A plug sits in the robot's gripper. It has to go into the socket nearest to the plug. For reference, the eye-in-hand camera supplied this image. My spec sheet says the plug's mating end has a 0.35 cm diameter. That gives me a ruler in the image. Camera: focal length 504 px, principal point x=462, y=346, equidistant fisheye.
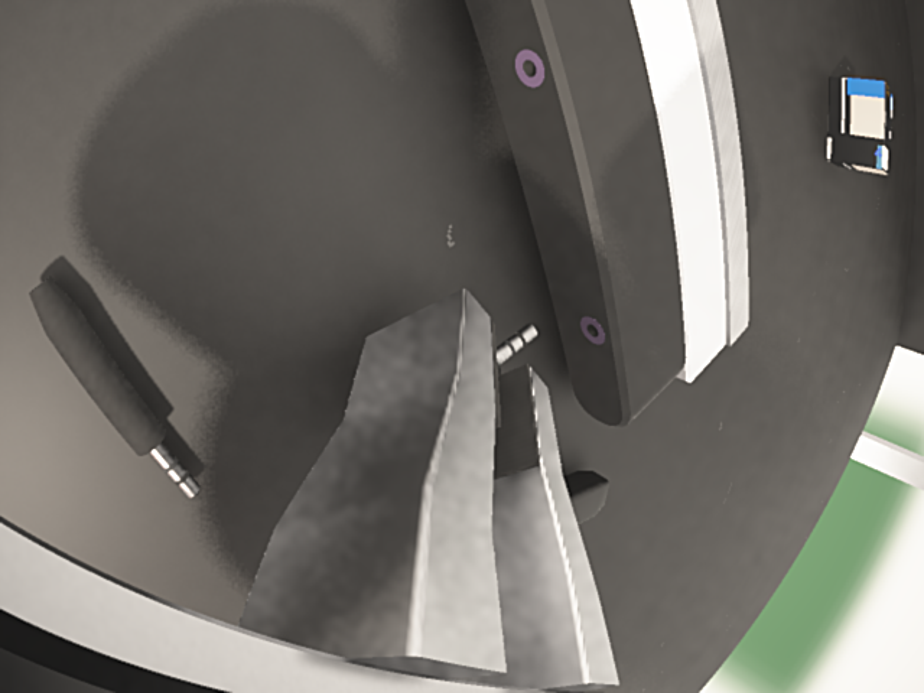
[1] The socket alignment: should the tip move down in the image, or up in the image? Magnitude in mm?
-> 9 mm down
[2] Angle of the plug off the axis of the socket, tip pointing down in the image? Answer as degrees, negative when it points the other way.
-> -2
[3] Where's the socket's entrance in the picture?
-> x=592, y=330
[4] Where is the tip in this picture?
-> x=532, y=329
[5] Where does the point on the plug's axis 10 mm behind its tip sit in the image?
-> x=502, y=353
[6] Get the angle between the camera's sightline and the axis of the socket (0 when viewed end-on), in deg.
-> 55
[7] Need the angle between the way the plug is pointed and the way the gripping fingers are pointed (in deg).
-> 47
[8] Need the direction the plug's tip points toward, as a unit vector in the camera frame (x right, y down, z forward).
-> [0.73, -0.53, 0.43]
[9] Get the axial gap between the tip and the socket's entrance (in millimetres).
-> 14
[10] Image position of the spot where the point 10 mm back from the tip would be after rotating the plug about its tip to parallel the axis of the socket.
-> x=500, y=352
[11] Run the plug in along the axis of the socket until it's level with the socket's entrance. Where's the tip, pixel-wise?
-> x=572, y=300
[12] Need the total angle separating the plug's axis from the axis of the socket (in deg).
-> 4
